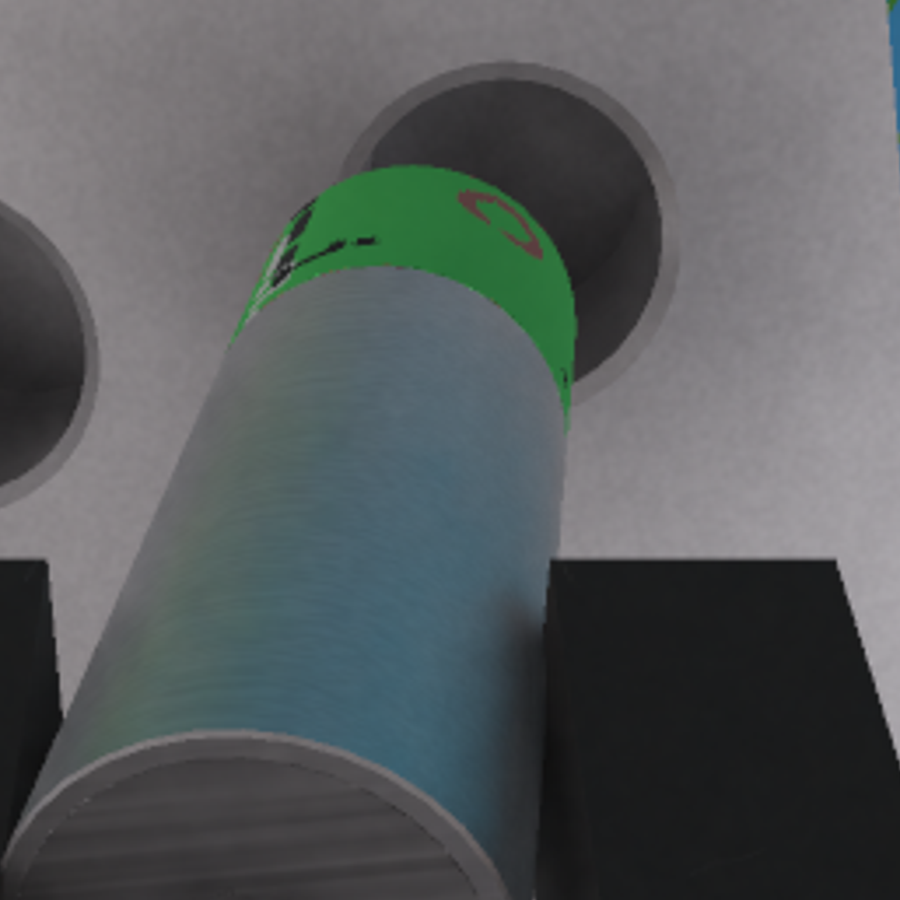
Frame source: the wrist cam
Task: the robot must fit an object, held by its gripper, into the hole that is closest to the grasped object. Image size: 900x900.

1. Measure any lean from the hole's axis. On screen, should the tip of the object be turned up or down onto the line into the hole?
down
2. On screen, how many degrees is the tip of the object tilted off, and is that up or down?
7°, up
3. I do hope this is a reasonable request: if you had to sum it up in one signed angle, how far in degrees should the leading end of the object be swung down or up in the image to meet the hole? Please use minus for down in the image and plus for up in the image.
-7°
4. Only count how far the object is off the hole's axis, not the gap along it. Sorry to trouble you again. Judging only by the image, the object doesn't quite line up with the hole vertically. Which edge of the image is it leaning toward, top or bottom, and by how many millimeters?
Bottom, 2.5 mm
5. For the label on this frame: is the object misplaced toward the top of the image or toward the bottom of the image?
Bottom
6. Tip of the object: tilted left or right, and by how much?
Right by 2°
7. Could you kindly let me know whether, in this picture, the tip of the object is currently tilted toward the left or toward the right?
The tip is tilted toward the right.
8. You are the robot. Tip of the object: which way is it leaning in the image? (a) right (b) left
a
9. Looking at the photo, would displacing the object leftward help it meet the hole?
No
